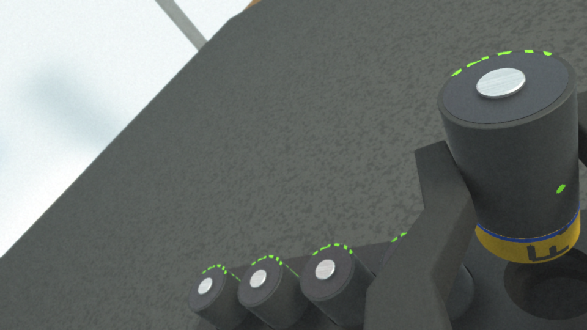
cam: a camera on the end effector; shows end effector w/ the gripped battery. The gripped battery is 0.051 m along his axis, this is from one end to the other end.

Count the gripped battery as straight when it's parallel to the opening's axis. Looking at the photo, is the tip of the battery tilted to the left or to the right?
To the left.
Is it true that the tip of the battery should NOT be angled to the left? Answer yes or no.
yes
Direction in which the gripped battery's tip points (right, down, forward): [0.45, 0.68, 0.58]
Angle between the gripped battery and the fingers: 90°
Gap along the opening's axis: 29.0 mm
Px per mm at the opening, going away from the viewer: 3.0
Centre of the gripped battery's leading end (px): (523, 224)
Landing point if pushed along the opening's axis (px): (548, 276)
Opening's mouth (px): (549, 279)
